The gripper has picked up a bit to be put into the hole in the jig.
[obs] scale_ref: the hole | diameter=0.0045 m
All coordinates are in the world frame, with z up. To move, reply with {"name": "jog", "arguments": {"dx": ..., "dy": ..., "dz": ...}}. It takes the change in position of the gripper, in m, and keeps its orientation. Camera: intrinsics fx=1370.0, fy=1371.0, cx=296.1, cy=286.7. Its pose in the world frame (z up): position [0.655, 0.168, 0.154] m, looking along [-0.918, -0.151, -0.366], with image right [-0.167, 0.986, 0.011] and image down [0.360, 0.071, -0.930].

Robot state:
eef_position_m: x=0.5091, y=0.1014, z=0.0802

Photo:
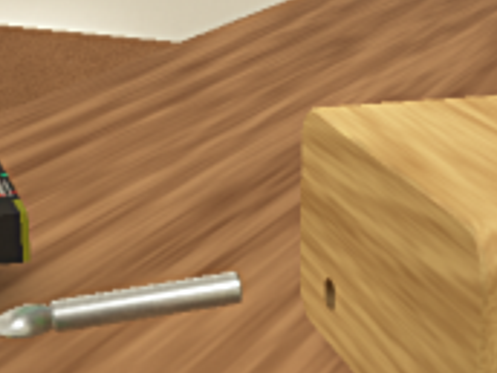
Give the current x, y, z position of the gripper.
x=0.5091, y=0.1014, z=0.0802
